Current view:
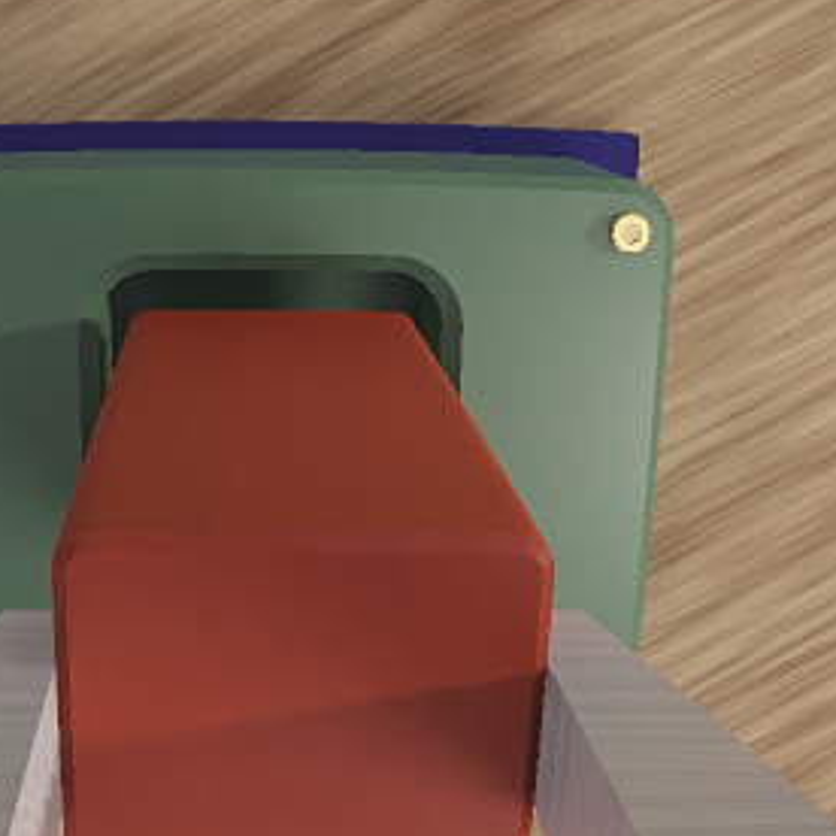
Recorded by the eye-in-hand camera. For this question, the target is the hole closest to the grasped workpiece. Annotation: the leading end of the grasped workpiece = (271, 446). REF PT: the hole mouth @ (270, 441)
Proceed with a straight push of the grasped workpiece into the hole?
Yes. It's lined up and straight, so push it straight in.
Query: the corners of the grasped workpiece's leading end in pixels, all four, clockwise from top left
(137, 317), (406, 318), (396, 570), (142, 569)
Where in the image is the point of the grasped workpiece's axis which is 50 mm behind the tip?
(287, 619)
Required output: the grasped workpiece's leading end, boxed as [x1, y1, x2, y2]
[137, 317, 406, 570]
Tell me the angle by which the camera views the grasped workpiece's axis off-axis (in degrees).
15°
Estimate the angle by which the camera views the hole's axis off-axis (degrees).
15°
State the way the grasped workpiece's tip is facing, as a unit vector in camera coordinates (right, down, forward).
[0.01, -0.39, 0.92]
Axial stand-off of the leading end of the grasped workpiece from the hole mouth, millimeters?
Hard to tell when looking along the axis: probably 0 to 6 mm. A side view would settle it.
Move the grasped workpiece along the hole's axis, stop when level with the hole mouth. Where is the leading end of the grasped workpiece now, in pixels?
(270, 441)
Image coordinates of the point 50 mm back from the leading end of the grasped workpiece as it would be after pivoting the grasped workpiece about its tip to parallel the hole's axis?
(289, 618)
